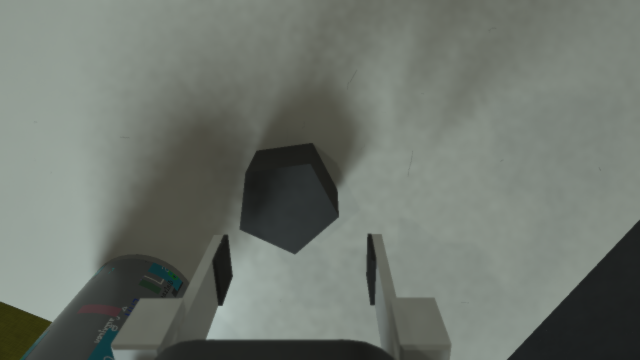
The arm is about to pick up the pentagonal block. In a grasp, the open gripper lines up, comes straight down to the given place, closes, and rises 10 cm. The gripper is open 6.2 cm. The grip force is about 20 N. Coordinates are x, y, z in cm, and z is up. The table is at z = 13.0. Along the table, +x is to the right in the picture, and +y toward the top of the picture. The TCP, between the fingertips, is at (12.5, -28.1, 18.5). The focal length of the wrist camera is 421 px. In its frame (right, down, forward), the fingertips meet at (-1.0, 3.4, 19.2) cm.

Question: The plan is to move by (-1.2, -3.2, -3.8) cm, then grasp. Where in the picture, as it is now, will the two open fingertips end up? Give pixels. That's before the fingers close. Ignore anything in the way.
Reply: (229, 266) and (338, 266)

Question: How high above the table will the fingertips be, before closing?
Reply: 1.7 cm

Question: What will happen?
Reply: The fingers miss it, and close on air.

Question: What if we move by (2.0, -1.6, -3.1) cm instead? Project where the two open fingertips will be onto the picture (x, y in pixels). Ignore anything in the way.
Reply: (282, 250) and (398, 250)

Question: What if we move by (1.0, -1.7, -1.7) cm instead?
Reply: (260, 265) and (382, 265)

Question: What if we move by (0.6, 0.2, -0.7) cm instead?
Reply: (246, 244) and (378, 243)
